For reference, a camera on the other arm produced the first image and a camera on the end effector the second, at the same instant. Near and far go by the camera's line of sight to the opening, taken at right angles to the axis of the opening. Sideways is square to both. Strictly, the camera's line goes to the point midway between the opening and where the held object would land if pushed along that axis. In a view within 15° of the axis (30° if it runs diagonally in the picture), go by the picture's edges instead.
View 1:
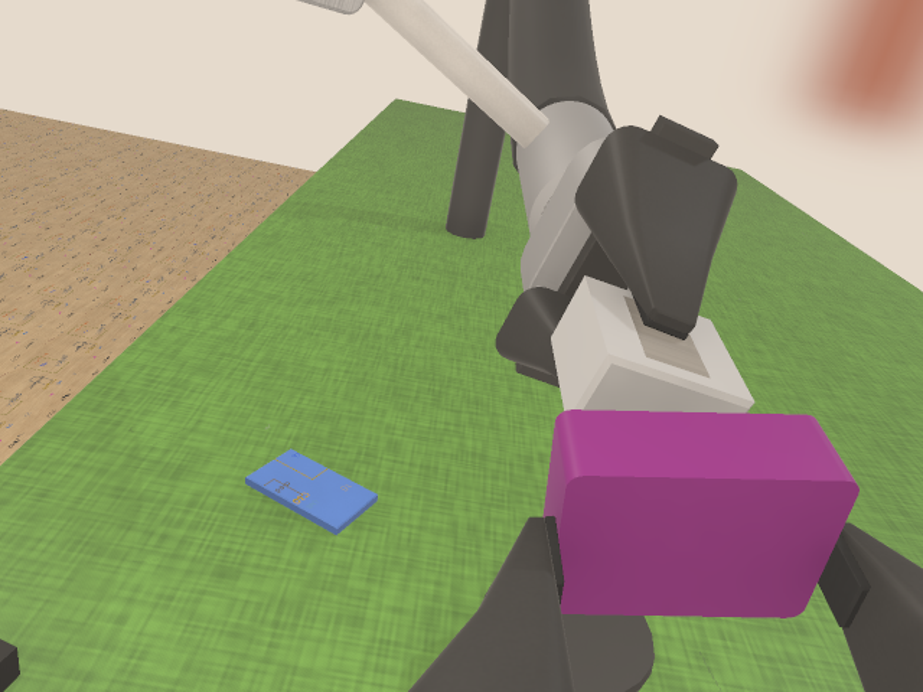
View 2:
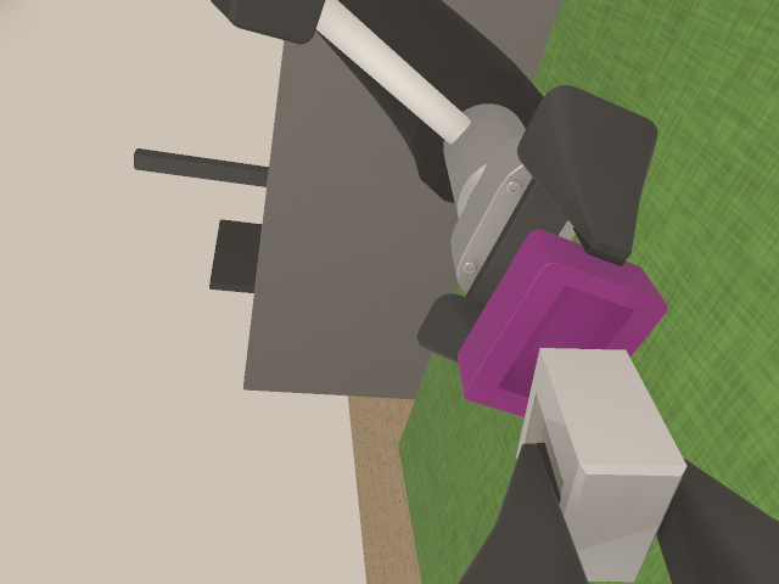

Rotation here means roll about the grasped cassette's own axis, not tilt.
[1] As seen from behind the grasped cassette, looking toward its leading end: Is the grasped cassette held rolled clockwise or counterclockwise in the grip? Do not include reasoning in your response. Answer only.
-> Clockwise
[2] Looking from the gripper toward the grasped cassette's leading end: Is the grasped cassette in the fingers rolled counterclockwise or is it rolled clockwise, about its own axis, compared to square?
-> Clockwise
